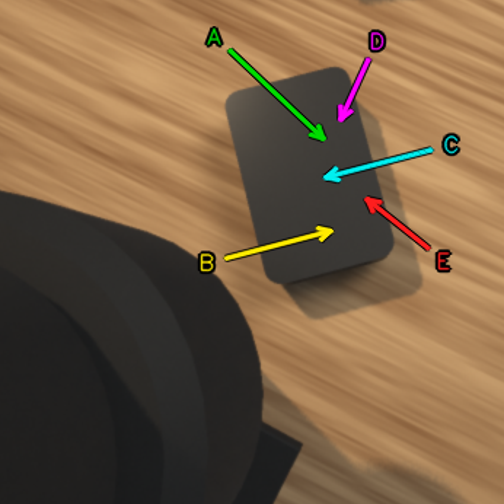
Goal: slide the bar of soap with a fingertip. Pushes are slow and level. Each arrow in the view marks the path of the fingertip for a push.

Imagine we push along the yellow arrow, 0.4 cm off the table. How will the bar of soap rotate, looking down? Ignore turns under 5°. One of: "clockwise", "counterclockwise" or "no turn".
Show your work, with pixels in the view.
The push goes from (226, 258) to (330, 230).
In the view, it goes mostly right.
The center of mass is at (310, 178). Projected to the push's height, it's at (312, 182).
The push's line passes below the center of mass.
Pushing right, below the center of mass, turns it counterclockwise.
Answer: counterclockwise
